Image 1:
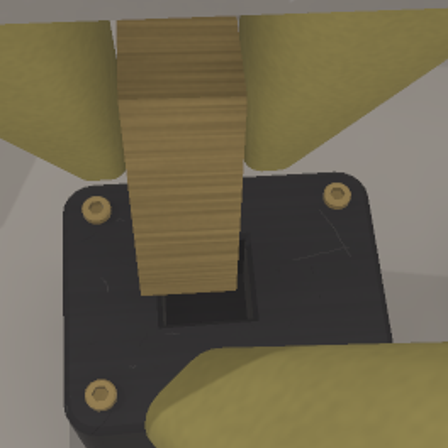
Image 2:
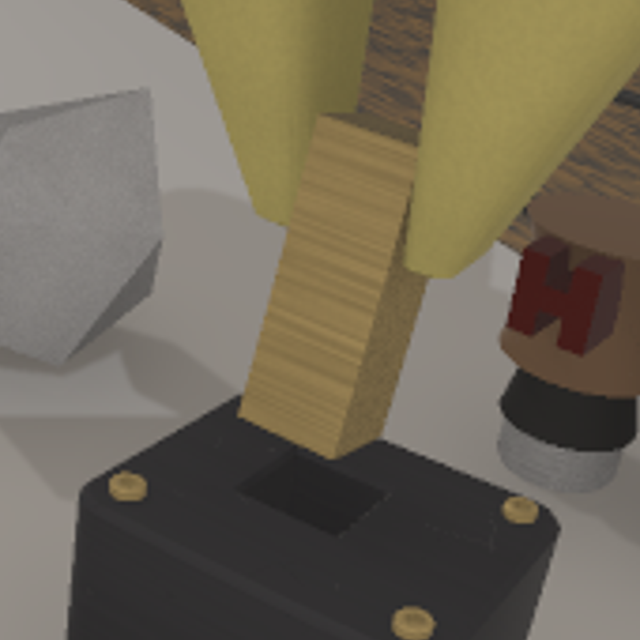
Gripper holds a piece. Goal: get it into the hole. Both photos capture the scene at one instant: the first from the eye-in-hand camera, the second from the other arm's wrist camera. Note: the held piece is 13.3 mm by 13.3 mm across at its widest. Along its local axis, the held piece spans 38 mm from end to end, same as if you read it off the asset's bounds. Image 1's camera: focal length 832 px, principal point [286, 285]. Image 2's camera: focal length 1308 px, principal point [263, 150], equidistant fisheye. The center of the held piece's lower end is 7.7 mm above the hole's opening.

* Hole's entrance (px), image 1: [205, 279]
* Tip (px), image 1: [186, 254]
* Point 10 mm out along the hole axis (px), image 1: [204, 250]
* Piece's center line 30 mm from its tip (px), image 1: [181, 105]
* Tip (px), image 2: [311, 426]
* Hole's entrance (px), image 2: [316, 489]
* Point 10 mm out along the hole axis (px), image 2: [330, 419]
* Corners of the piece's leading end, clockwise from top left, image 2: [237, 415], [291, 395], [381, 435], [332, 460]
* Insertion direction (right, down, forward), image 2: [-0.14, 0.94, 0.30]
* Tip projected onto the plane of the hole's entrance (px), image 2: [301, 478]
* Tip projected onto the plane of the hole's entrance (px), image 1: [187, 276]
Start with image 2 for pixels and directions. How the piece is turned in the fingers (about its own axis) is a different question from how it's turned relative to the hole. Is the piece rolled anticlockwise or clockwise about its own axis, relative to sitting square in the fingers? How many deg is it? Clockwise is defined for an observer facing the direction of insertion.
0 deg
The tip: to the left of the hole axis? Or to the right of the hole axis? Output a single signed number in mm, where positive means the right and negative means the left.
-2.1
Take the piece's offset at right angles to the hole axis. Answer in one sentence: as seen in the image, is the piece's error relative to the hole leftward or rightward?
Its error is leftward.
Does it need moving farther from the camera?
No.
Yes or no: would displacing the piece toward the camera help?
Yes
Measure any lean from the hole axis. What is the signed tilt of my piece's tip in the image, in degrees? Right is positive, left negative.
-5°
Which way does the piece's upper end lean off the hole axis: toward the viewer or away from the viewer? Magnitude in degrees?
Away, 8 deg
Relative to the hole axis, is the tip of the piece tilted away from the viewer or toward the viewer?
Toward
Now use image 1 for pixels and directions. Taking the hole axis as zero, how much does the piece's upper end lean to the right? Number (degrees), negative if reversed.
1
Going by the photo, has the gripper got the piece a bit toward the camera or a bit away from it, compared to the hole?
A bit away from the camera, 0.6 mm.
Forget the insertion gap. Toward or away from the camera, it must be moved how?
Toward the camera
